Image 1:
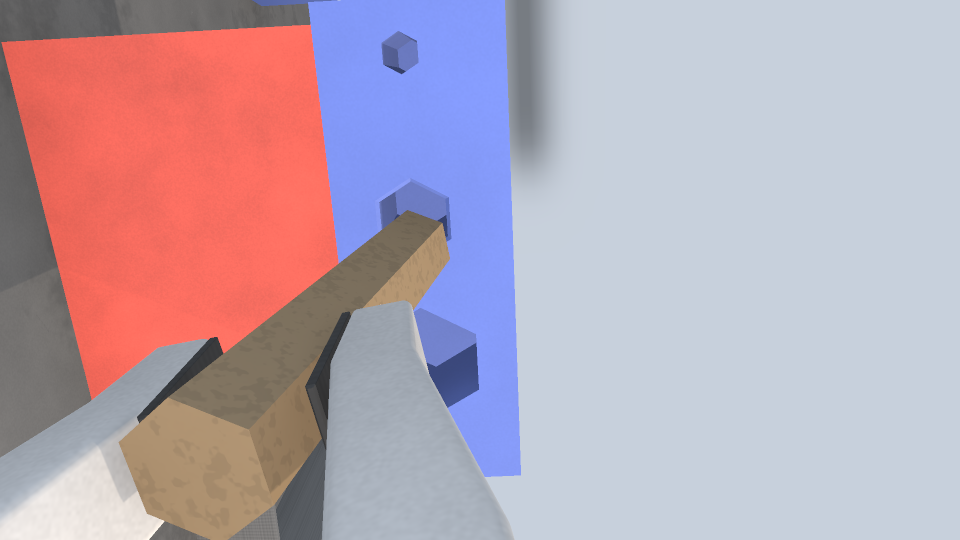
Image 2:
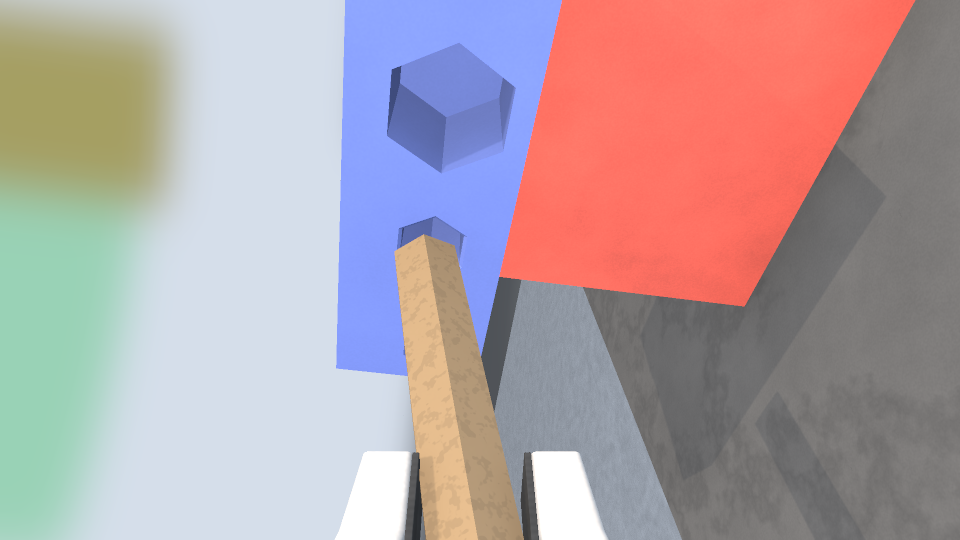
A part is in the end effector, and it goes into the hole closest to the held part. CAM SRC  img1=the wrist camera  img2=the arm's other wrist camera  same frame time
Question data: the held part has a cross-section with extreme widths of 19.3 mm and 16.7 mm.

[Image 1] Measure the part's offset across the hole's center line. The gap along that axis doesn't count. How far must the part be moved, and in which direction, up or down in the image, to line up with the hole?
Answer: 4.1 mm up
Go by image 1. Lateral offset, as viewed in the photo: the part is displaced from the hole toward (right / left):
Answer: Right
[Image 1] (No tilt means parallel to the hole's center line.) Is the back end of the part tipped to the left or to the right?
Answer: left
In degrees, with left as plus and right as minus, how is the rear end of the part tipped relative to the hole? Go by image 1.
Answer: +9.6°
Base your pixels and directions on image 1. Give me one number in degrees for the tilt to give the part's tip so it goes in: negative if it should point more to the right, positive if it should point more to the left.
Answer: +9.6°
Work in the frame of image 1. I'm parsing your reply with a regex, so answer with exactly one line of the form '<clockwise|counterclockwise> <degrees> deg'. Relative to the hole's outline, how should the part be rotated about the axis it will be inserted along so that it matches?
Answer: clockwise 8.6 deg
